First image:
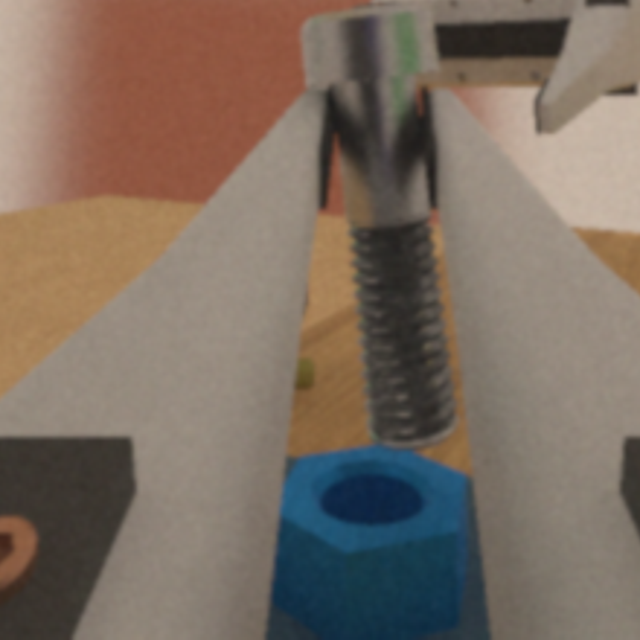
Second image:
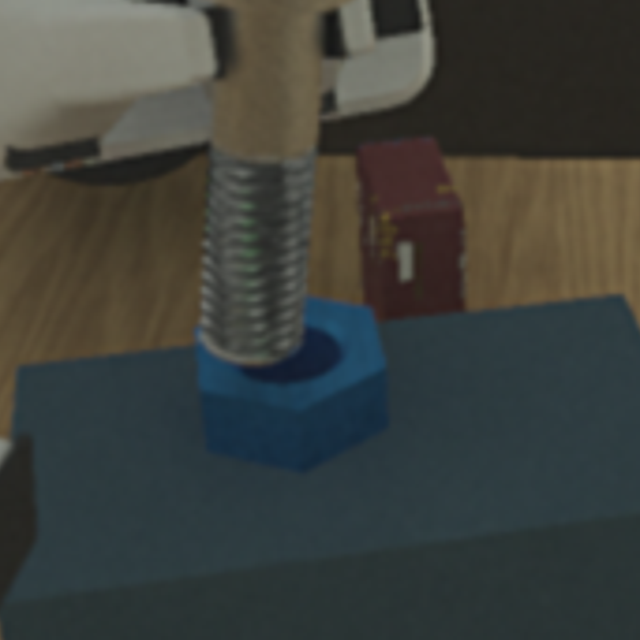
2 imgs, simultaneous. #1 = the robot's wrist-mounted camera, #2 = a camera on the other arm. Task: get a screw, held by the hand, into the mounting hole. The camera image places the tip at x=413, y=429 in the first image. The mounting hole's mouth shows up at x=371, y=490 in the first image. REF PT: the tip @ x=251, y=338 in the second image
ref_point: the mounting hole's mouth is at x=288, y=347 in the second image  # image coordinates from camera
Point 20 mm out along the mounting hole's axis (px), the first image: x=372, y=355
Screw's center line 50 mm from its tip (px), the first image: x=378, y=128
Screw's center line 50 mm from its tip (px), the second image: x=268, y=40
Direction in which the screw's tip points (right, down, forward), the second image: [-0.10, 0.90, 0.42]
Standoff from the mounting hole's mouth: 6.8 mm
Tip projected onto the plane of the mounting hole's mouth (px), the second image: x=254, y=374
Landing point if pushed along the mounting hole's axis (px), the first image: x=413, y=475
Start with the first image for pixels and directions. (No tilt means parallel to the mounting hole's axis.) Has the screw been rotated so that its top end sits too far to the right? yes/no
no
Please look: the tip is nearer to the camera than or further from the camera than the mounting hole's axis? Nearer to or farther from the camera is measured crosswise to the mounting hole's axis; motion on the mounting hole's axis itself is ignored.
Further
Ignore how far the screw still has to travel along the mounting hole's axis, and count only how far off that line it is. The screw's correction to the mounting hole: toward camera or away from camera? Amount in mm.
Toward camera, 5.0 mm.
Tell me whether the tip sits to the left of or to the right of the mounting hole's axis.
Right
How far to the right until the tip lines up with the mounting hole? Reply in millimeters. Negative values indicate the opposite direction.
-6.9
